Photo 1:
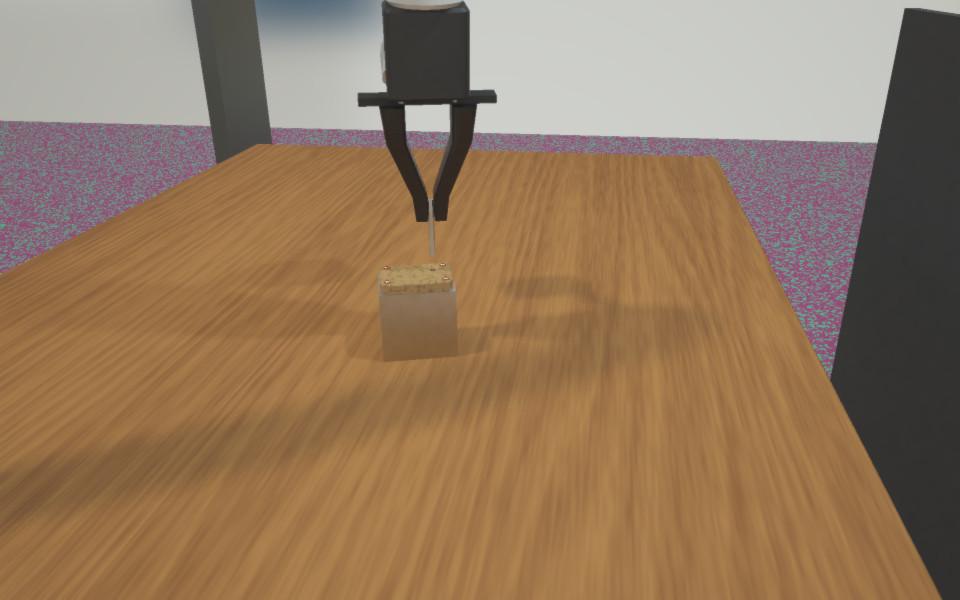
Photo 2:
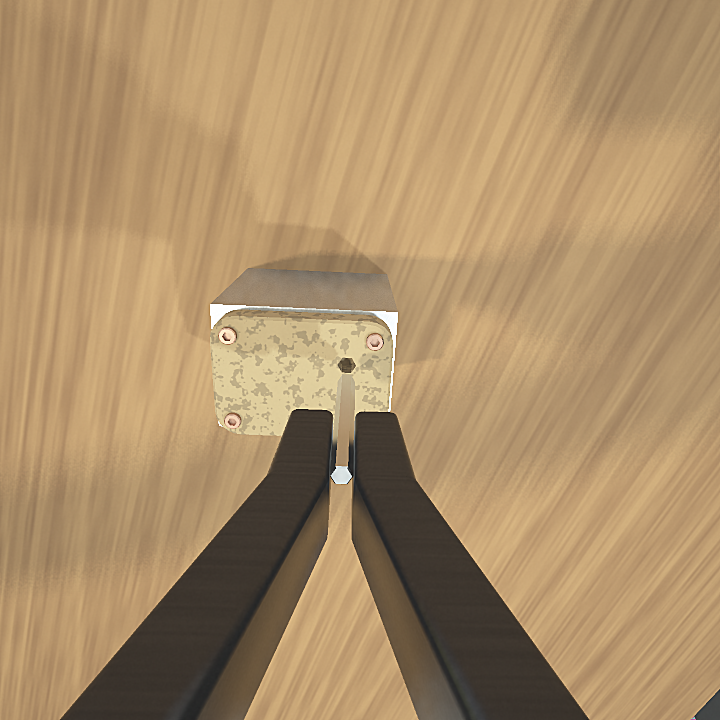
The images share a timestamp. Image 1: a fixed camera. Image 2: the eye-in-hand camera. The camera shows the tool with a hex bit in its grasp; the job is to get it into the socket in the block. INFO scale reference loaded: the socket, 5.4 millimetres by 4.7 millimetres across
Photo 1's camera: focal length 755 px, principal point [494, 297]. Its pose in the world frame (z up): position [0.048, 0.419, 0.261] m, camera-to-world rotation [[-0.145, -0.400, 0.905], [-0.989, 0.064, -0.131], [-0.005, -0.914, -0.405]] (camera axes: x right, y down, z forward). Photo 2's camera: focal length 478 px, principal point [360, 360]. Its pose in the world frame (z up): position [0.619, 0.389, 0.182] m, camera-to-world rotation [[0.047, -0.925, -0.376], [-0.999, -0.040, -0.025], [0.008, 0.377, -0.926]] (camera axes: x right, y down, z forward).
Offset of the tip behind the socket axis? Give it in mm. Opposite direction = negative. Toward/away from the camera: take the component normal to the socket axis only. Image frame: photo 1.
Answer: 0
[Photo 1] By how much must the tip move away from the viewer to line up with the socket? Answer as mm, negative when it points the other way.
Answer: 0
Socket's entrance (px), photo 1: [433, 269]
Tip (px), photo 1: [432, 255]
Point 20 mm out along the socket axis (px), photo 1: [432, 244]
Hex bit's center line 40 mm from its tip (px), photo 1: [430, 202]
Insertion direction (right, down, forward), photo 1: [0.01, 0.91, 0.40]
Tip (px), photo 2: [346, 381]
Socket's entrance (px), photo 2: [346, 365]
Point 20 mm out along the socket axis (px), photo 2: [345, 396]
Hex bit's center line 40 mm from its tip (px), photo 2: [341, 469]
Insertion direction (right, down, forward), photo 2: [-0.01, -0.38, 0.93]
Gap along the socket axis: 11 mm
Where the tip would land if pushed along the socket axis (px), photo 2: [347, 365]
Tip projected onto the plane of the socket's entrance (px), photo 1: [433, 269]
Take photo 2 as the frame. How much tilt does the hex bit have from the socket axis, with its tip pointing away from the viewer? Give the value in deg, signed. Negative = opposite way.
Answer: 0.0
